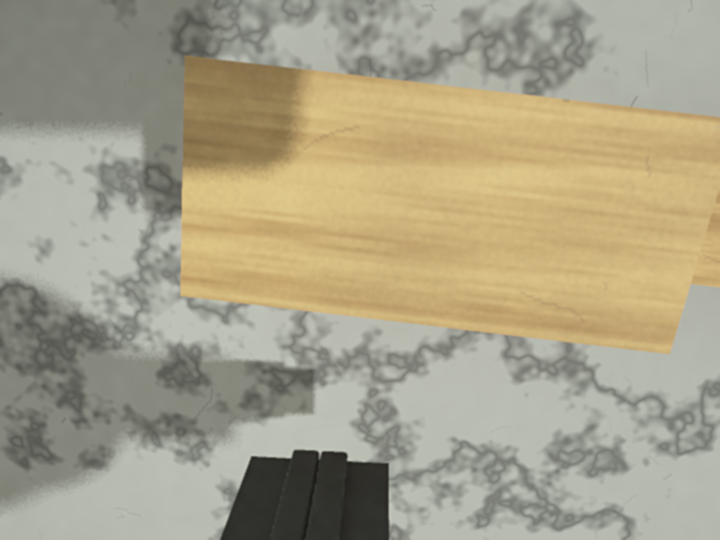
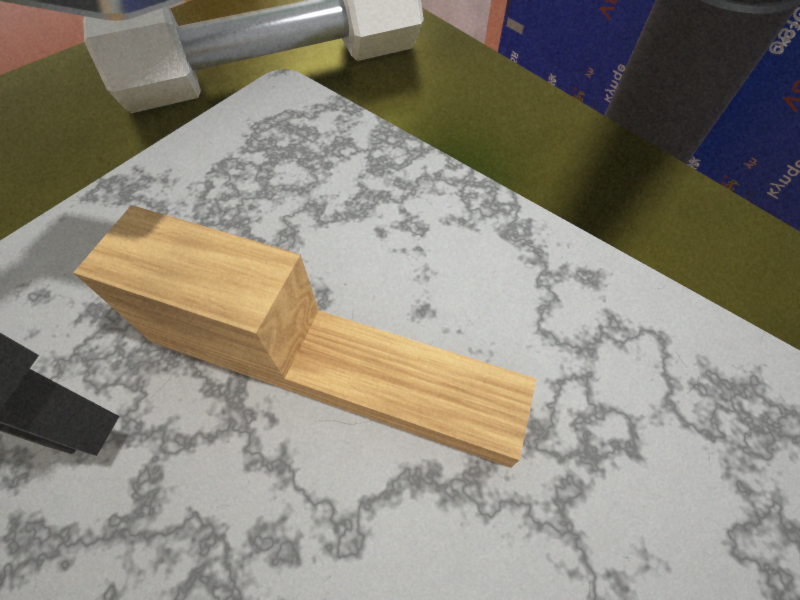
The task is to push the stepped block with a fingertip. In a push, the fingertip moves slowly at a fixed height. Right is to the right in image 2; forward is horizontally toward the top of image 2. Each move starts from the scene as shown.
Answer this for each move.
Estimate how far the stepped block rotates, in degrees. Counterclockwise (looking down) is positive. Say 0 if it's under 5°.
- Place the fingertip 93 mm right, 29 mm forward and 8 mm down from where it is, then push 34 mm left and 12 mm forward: 0
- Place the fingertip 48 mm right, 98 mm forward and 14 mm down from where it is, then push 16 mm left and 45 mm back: 13
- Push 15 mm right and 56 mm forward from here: -15
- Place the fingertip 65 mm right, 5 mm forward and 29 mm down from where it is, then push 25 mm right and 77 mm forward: 55
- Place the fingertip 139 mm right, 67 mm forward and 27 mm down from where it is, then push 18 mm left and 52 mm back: -17
